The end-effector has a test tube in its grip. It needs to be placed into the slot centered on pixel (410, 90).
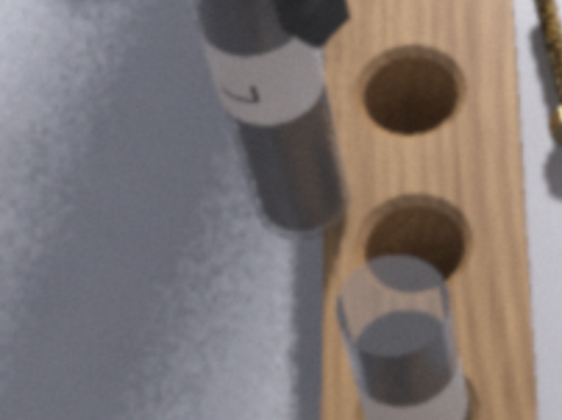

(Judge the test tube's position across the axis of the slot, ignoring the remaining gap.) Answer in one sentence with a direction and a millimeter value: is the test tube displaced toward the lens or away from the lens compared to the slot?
It is displaced 20.0 mm toward the lens.

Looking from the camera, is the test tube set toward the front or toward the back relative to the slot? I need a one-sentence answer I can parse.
It is set toward the front.

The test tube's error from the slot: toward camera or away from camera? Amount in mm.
Toward camera, 20.0 mm.

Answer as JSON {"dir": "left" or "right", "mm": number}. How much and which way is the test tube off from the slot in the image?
{"dir": "left", "mm": 23.9}

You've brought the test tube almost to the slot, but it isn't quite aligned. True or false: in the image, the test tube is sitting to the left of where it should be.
True

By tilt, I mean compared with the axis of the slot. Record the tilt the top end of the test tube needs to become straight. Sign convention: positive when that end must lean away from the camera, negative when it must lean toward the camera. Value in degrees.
-2°
